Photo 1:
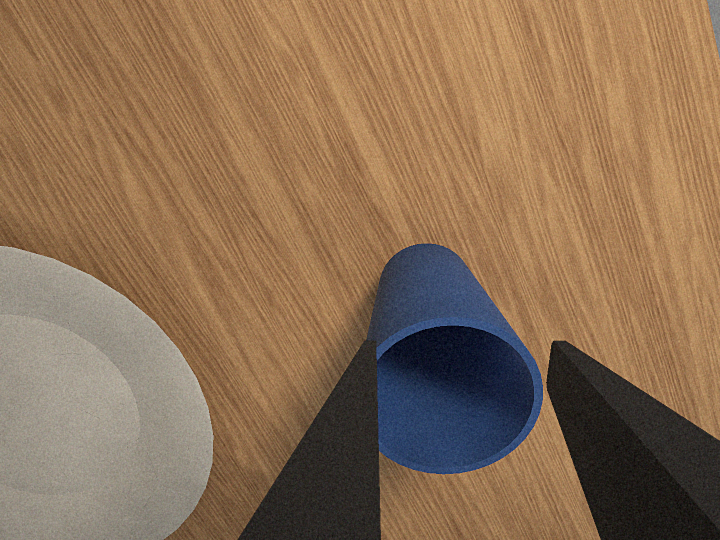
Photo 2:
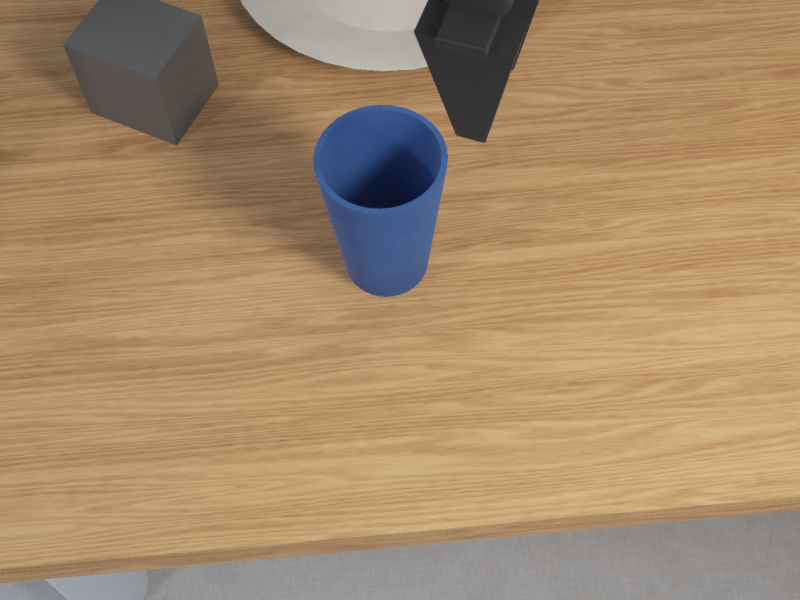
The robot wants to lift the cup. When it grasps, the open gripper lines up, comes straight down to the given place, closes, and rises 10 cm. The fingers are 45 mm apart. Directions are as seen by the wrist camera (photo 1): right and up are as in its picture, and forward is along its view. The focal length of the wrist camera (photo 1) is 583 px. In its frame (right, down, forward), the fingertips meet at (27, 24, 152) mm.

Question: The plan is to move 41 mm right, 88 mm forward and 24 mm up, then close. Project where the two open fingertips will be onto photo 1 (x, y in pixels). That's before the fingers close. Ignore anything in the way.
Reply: (469, 270) and (579, 270)

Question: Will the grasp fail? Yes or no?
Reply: Yes
